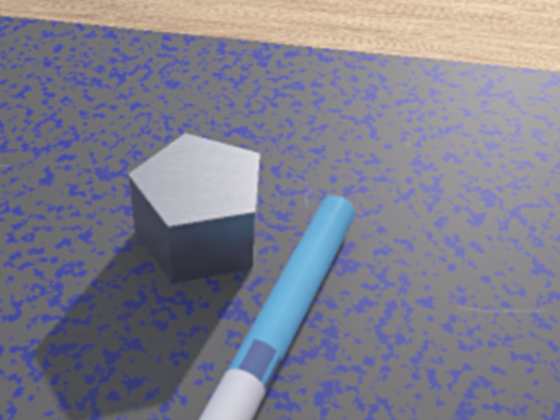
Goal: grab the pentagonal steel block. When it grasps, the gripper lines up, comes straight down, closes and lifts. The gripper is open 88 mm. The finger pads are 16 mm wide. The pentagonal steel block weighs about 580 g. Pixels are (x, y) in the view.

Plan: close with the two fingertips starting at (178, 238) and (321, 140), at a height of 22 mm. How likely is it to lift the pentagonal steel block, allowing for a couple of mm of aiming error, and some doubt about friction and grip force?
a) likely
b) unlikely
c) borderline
b
